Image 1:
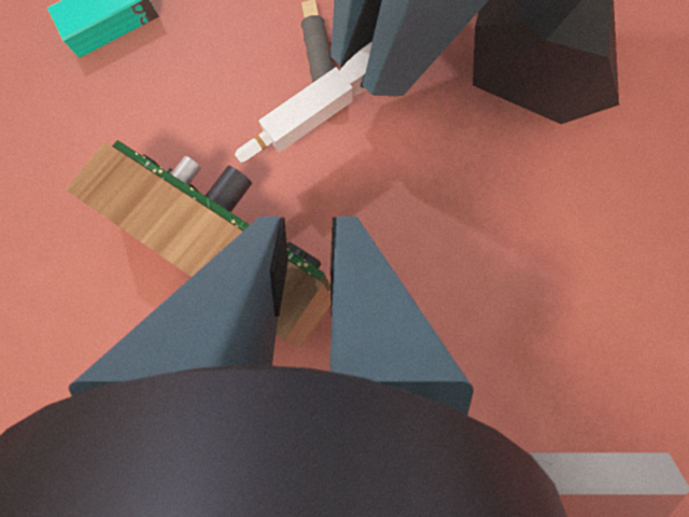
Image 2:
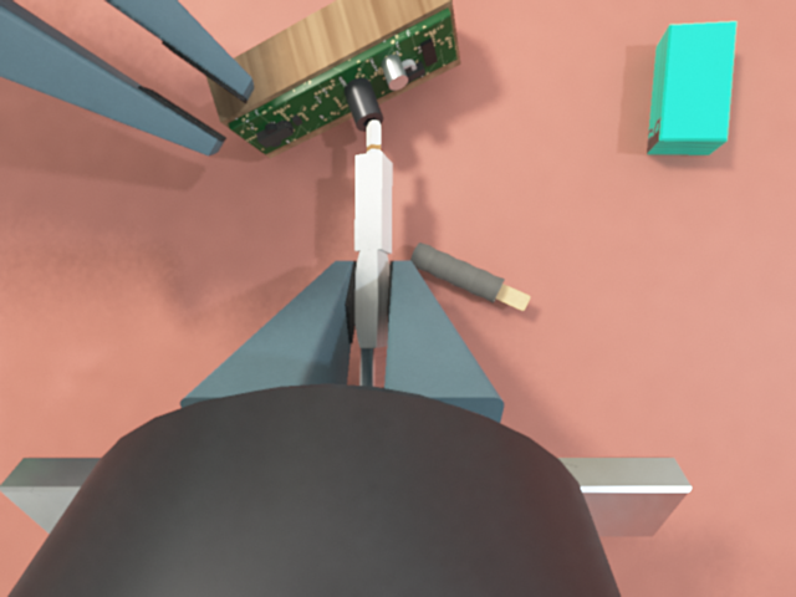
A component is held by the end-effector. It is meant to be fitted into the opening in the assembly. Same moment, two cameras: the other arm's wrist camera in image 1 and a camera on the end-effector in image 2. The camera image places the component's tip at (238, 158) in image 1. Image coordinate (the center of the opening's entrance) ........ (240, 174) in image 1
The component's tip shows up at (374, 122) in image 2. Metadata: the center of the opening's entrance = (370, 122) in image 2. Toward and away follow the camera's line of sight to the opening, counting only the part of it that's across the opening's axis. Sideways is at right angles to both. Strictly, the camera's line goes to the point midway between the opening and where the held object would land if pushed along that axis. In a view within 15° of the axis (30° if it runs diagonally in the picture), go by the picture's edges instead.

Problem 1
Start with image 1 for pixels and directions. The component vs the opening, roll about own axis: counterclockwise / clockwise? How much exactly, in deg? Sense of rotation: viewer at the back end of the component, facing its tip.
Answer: Can't tell exactly from this view: somewhere between 1° counterclockwise and 30° counterclockwise. I'd look again from closer, or from another side.

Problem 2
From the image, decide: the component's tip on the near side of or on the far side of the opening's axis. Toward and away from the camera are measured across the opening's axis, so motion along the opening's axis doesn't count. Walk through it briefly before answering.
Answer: Image 1: tip at (238, 158), opening at (240, 174)
Image 2: tip at (374, 122), opening at (370, 122)
Let g be the gap along the axis, d the offset away from image 1's camera, and s the offset to the right in image 1
s ≈ -3.3 mm
In image 1 it looks 3.5 mm out along the axis: 0.98 g - 0.18 d = 3.5
In image 2 it looks 0.6 mm out along the axis: 0.85 g + 0.43 d + 0.29 s = 0.6
Solving: g = 3.1 mm, d = -2.5 mm
=> Near side

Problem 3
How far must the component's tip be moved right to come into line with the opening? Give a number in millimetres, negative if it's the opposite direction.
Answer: 3.3

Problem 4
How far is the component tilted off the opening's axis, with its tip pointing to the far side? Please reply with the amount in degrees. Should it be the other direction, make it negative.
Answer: 10

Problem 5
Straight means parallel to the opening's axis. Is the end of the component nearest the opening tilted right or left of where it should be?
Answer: left
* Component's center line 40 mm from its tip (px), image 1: (342, 86)
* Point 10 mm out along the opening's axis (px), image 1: (258, 150)
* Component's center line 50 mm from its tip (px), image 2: (373, 281)
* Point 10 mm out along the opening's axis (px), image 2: (380, 149)
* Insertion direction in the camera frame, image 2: [-0.33, -0.93, 0.14]
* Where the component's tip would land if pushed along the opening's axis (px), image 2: (371, 114)
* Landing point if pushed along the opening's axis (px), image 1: (232, 166)

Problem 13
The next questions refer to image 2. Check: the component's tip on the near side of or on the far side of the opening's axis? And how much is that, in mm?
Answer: Near side, 4.0 mm

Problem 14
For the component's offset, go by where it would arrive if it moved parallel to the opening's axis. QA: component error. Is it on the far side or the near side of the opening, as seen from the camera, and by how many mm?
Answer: Near side, 4.0 mm
